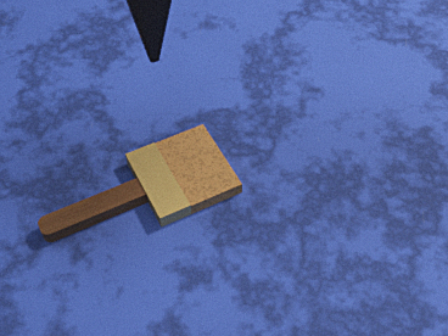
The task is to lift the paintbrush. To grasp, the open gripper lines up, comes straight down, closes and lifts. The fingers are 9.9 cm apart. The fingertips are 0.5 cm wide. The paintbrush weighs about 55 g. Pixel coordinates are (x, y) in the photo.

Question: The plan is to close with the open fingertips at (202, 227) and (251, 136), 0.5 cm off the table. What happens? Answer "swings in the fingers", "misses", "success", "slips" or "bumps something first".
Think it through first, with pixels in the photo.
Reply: Way in: clear.
The fingers overlap it by 0.7 cm from their tips.
They meet a corner or a slope.
That's too steep for friction to hold.
Answer: slips
